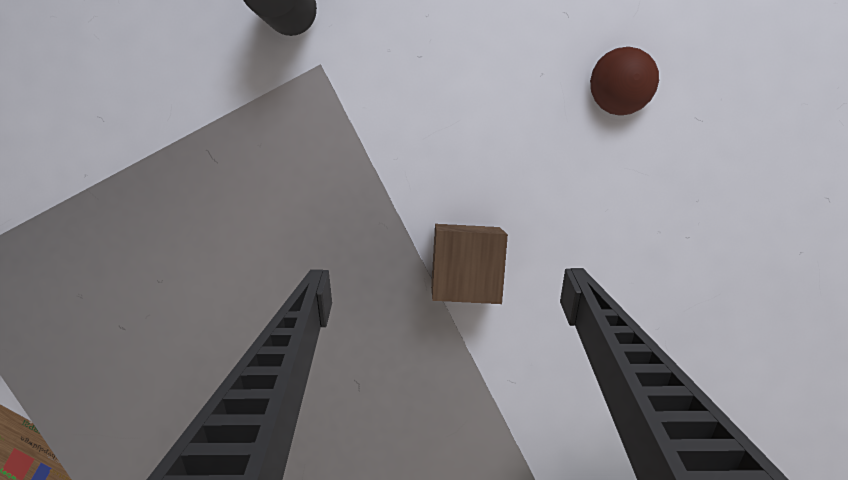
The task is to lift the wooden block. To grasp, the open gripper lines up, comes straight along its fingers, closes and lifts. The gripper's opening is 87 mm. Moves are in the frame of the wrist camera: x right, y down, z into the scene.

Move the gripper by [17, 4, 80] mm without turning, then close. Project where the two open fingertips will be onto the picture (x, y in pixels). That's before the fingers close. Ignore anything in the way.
[389, 280] and [552, 279]

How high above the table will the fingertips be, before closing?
27 mm

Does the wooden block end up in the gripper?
Yes

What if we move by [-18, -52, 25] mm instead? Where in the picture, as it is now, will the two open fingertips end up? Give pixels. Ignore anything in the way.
[299, 158] and [504, 157]

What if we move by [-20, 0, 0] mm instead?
[277, 286] and [508, 285]

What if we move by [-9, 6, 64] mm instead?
[336, 287] and [510, 286]

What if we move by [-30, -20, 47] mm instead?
[284, 235] and [470, 234]
